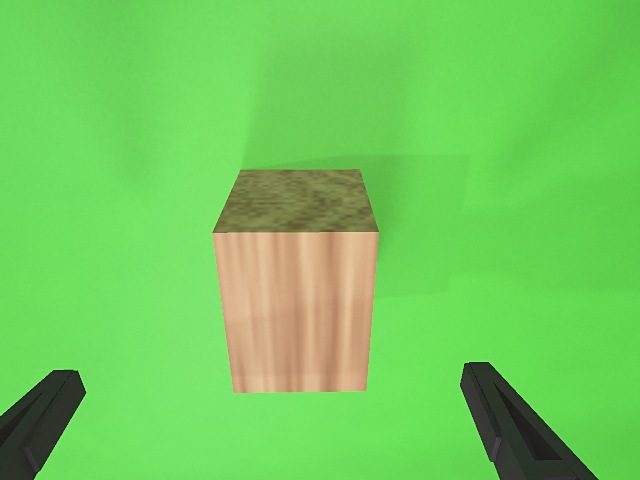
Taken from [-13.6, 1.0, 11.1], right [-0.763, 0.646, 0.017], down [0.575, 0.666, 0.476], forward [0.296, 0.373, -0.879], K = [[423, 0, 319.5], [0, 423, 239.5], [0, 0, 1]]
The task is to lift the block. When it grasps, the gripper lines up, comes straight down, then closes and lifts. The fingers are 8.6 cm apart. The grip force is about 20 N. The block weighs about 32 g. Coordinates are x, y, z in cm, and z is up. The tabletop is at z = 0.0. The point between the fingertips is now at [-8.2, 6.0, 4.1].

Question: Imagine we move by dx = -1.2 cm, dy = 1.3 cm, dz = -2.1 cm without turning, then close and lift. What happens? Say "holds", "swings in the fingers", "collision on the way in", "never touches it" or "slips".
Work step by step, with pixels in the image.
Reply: Open fingertips: [187, 325] and [501, 319]
Their height above the table: 1.9 cm
Way in: clear.
The fingers overlap it by 1.8 cm from their tips.
Width at the pads: 3.3 cm
Once gripped, the pads press on it about 5° from head-on.
Weight: about 32 g
Center of mass: [300, 274], 1.5 cm horizontally from the middle of where it's gripped
The pads can hold that.
Answer: holds
